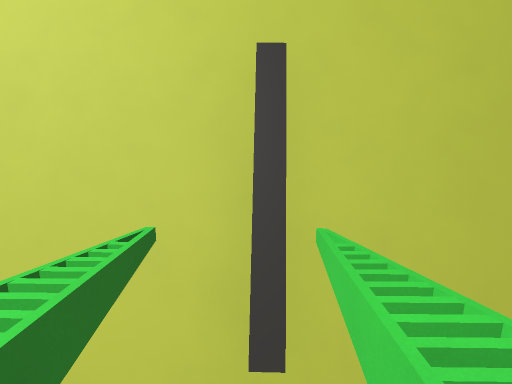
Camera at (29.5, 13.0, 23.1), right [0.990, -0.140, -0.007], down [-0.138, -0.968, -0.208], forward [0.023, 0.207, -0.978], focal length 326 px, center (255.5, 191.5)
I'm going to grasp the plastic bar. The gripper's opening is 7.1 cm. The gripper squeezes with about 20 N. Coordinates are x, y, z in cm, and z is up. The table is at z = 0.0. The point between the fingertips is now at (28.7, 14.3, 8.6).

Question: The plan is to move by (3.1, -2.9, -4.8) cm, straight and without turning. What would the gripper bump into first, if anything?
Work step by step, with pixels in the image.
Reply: Path of the gripper's tip: (235, 234) to (301, 283)
Height above the table: 8.6 cm to 3.8 cm
Nothing is in the way.
Answer: Nothing
